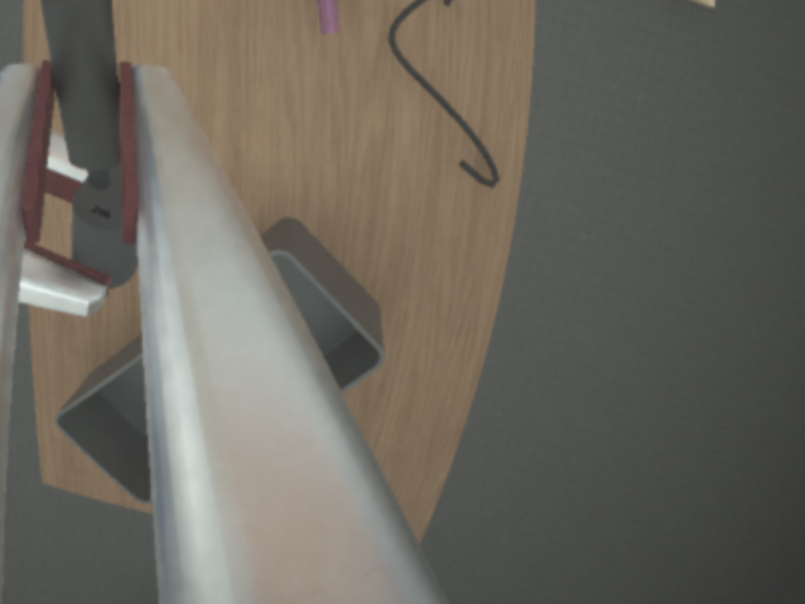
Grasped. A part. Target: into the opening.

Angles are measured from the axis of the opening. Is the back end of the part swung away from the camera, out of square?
No

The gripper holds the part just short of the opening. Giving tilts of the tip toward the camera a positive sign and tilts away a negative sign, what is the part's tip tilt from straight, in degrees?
-9°

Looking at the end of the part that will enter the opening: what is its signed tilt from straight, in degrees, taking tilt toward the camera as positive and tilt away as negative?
-9°

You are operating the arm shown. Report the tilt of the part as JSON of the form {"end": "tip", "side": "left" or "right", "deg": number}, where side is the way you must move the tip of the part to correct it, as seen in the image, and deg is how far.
{"end": "tip", "side": "left", "deg": 7}

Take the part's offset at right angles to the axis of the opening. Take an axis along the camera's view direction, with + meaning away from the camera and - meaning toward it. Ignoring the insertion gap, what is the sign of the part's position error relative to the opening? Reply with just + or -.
-

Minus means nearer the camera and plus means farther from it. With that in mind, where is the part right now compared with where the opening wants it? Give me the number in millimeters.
-1.3 mm
